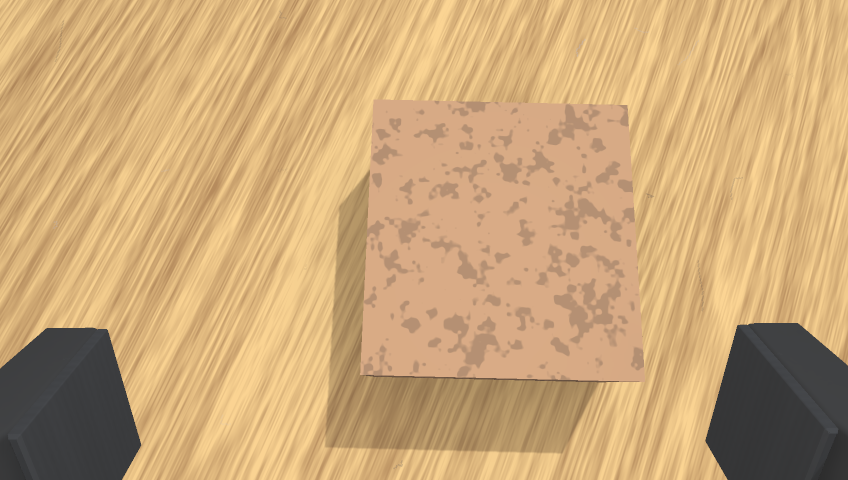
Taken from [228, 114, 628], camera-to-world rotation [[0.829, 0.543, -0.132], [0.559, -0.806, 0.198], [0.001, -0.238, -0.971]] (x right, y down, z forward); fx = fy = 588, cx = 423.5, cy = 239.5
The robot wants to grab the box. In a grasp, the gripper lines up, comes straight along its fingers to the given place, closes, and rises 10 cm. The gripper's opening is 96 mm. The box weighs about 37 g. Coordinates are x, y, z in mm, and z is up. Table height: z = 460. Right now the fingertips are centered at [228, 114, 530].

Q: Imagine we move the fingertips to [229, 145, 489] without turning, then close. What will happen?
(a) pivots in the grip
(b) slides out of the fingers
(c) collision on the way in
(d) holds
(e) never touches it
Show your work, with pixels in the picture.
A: Open fingertips: [299, 279] and [700, 276]
Their height above the table: 29 mm
Way in: clear.
The fingers overlap it by 18 mm from their tips.
Width at the pads: 62 mm
Once gripped, the pads press on it head-on.
Weight: about 37 g
Center of mass: [492, 249]
The pads can hold that.
Answer: d
